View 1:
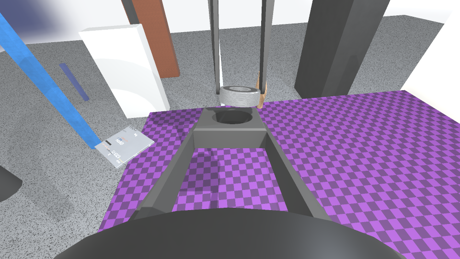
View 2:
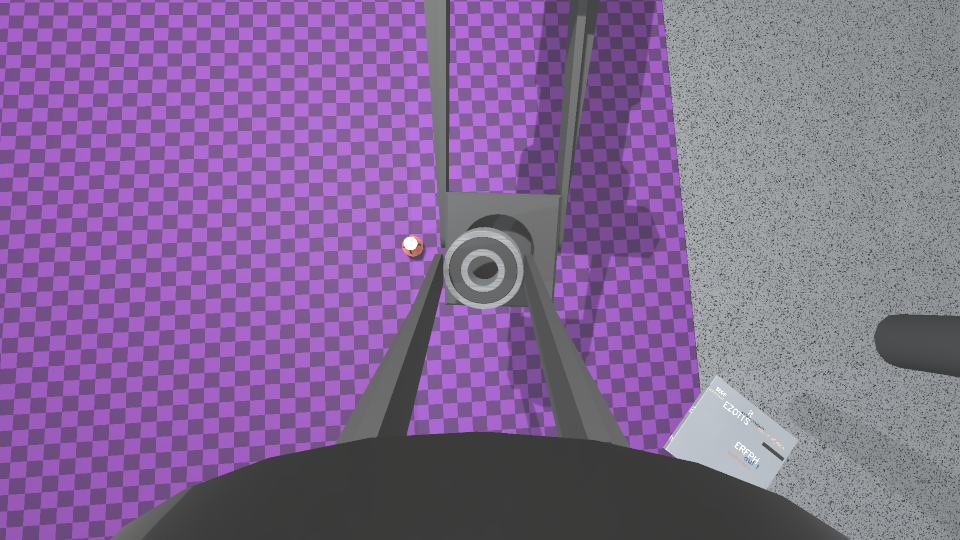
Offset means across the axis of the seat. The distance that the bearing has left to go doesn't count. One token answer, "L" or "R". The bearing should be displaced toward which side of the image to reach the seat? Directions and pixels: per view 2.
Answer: R

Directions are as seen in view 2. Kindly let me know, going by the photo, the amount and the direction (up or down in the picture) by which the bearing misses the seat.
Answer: Down, 4.1 mm

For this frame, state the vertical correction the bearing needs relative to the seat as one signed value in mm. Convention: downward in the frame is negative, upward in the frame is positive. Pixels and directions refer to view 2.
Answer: +4.1 mm

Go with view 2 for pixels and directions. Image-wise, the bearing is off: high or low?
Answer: Low

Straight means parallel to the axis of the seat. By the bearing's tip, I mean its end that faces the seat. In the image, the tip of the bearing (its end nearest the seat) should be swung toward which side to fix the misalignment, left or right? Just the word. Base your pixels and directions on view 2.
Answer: left
